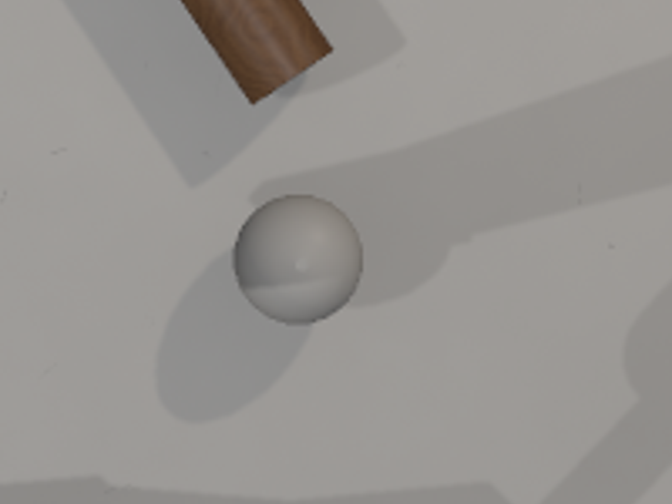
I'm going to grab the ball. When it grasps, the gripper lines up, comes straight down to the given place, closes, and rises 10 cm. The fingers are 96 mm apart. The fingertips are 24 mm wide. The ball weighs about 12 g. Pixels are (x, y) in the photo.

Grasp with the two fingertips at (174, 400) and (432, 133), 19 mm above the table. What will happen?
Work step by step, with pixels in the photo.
Way in: clear.
The fingers overlap it by 15 mm from their tips.
Width at the pads: 32 mm
Once gripped, the pads press on it about 10° from head-on.
Weight: about 12 g
Center of mass: (298, 259), 2 mm horizontally from the middle of where it's gripped
The pads can hold that.
Answer: It's held firmly, and lifts cleanly.
